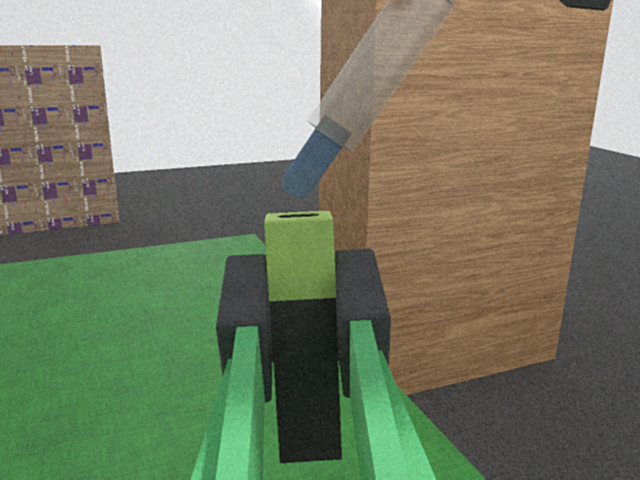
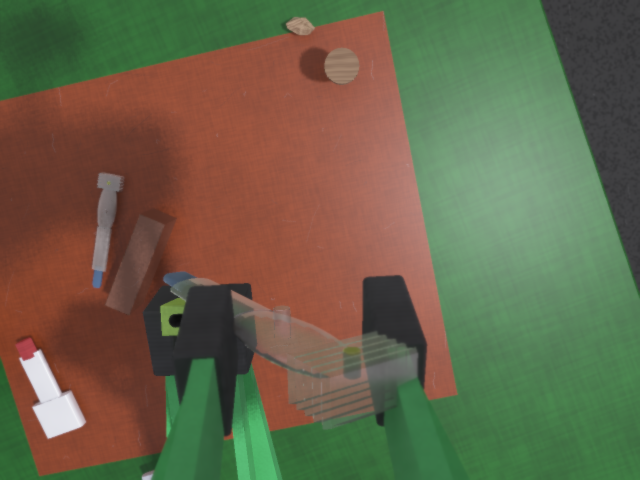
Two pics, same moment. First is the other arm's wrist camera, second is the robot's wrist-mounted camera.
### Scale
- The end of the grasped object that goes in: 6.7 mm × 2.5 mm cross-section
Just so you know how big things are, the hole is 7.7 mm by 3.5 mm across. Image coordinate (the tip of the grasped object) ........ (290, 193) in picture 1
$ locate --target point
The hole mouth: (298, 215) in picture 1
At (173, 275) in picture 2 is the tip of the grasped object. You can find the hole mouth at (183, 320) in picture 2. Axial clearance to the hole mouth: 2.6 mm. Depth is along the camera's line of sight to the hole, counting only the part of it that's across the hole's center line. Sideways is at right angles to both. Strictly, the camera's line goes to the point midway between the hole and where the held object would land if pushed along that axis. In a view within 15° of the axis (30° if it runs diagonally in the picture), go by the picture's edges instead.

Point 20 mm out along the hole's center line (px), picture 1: (292, 106)
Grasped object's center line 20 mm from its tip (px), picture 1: (346, 111)
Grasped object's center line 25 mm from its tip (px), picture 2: (209, 295)
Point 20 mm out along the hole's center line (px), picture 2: (157, 335)
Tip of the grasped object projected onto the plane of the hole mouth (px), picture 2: (176, 274)
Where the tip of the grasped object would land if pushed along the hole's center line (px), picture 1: (291, 205)
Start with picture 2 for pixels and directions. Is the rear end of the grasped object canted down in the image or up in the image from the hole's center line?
Down
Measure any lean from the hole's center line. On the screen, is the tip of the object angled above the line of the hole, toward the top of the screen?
Yes
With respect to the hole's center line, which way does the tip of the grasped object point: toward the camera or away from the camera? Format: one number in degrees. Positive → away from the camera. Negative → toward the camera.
32
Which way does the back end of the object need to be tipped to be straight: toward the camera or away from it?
The back end needs to be tipped away from the camera.
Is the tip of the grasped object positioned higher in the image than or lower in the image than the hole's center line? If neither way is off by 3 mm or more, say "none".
Higher
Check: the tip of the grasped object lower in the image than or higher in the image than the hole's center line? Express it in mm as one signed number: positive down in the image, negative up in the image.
-12.0
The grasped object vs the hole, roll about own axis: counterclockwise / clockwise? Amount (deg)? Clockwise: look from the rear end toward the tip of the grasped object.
Counterclockwise, 1°
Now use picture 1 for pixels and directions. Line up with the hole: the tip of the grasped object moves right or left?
Right
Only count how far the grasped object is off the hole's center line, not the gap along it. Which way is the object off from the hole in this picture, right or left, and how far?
Left, 1.2 mm
